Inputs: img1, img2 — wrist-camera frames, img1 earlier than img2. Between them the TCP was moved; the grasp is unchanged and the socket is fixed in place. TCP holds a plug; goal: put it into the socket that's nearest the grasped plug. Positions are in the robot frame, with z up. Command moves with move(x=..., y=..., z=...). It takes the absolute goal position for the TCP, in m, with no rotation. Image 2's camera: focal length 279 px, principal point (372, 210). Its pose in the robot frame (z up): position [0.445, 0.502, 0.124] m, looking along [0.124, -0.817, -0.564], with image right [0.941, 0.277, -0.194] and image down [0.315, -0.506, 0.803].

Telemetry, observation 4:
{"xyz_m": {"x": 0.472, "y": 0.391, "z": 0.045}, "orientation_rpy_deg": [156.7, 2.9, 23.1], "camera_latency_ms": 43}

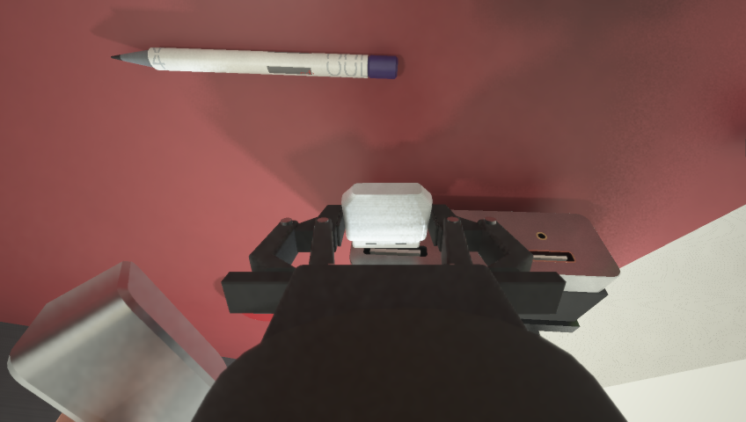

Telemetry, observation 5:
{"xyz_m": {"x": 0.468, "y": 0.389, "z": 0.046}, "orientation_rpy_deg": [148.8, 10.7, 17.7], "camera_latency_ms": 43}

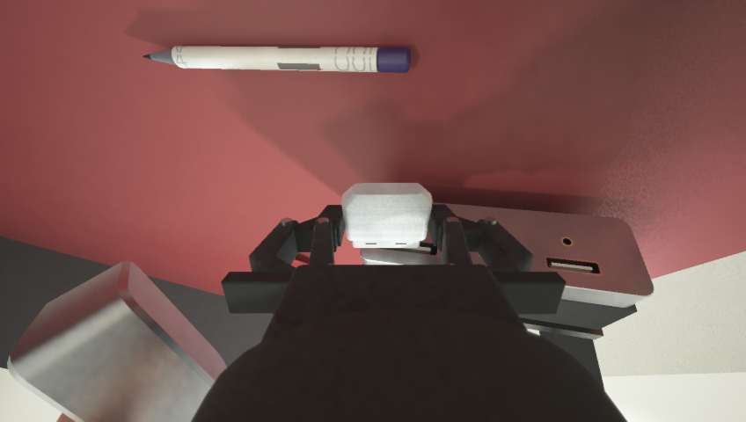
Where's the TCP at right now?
{"x": 0.468, "y": 0.389, "z": 0.046}
